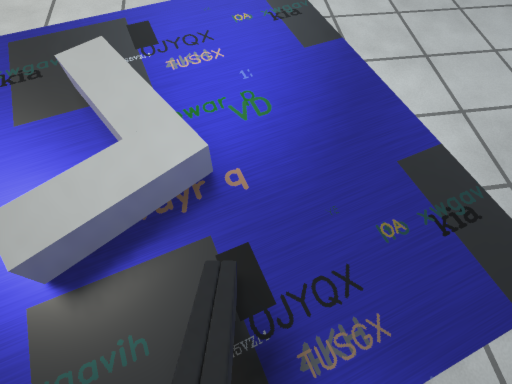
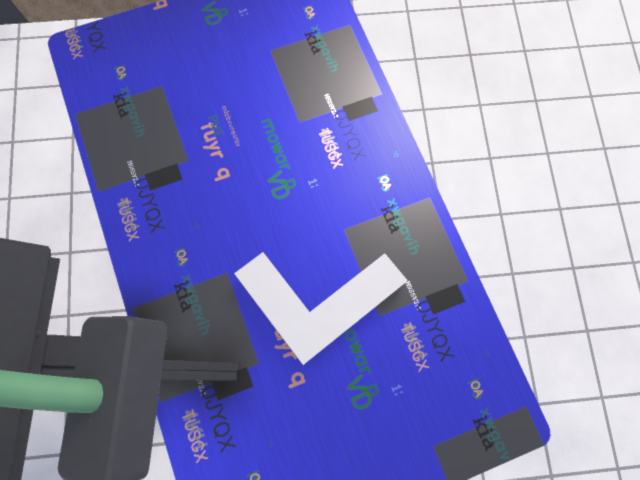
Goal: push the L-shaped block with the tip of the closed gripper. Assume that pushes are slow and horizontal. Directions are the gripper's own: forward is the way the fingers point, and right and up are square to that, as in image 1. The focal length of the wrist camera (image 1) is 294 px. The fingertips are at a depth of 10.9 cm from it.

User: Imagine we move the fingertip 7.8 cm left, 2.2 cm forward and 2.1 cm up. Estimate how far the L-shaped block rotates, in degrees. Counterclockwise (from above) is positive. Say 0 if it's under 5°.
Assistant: -35

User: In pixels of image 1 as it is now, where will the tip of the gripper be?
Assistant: (36, 200)

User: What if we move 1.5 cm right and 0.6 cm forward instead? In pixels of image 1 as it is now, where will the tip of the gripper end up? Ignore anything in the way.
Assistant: (262, 267)

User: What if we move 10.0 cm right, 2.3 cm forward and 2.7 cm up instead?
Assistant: (459, 189)
